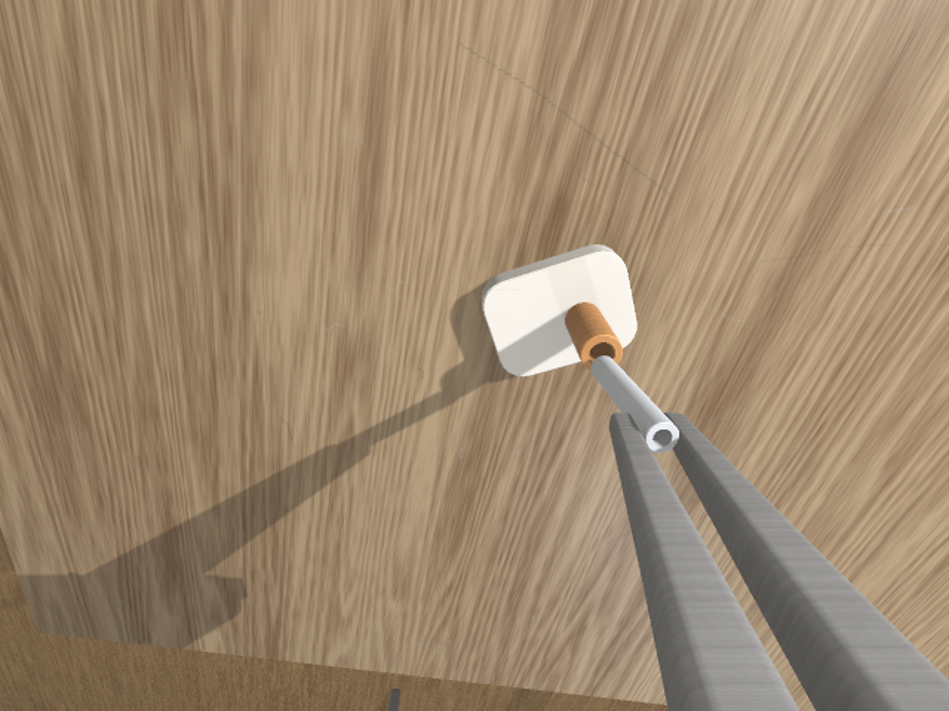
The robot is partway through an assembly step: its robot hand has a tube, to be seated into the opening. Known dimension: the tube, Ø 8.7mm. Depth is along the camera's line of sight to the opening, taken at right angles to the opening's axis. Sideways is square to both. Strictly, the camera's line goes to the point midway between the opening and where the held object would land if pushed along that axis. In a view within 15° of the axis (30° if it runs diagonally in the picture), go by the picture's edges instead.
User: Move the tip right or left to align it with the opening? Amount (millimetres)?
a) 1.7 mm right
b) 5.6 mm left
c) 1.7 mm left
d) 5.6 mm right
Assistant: a

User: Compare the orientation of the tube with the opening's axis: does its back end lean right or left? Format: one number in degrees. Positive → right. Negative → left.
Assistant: 6

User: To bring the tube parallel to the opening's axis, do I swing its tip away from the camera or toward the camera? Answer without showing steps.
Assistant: Toward

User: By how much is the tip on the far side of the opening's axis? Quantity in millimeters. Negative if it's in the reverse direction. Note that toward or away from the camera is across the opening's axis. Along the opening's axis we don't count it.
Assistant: 3.7

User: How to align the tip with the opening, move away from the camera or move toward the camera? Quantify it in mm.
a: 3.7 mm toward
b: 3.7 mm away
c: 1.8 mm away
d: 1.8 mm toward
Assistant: a
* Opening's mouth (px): (601, 354)
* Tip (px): (603, 367)
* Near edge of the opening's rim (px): (596, 344)
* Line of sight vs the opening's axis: 31°
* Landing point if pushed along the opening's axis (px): (601, 364)
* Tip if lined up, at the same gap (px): (603, 357)
